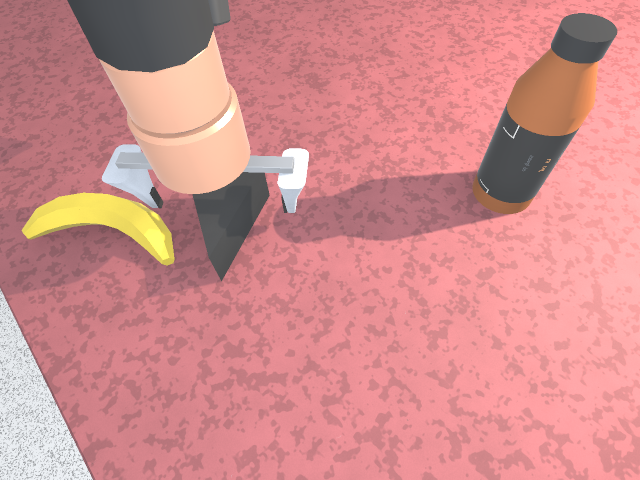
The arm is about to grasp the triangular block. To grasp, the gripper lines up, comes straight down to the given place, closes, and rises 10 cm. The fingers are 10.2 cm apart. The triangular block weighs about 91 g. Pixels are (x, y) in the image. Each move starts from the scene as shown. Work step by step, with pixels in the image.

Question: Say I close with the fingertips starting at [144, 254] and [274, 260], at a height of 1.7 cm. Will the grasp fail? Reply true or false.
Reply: Way in: clear.
The fingers overlap it by 2.0 cm from their tips.
Width at the pads: 1.0 cm
Once gripped, the pads press on it about 20° from head-on.
Weight: about 91 g
Center of mass: [225, 209], 4.5 cm horizontally from the middle of where it's gripped
The pads can hold that.
Answer: false

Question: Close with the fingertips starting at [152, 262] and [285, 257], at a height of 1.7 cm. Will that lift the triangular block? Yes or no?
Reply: Way in: clear.
The fingers overlap it by 2.0 cm from their tips.
Width at the pads: 0.8 cm
Once gripped, the pads press on it about 20° from head-on.
Weight: about 91 g
Center of mass: [225, 209], 4.8 cm horizontally from the middle of where it's gripped
The pads can hold that.
Answer: Yes

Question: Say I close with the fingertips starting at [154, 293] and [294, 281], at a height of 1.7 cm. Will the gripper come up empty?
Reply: Way in: clear.
Between the pads: nothing. They close 1.1 cm to the side of it.
Answer: Yes

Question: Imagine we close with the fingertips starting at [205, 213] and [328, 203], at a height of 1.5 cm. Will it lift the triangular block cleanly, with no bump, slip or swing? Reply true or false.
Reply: Way in: a finger hits the triangular block at [195, 200].
Answer: false

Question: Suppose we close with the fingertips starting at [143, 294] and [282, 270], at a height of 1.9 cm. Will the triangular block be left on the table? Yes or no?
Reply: Way in: clear.
Between the pads: nothing. They close 0.7 cm to the side of it.
Answer: Yes
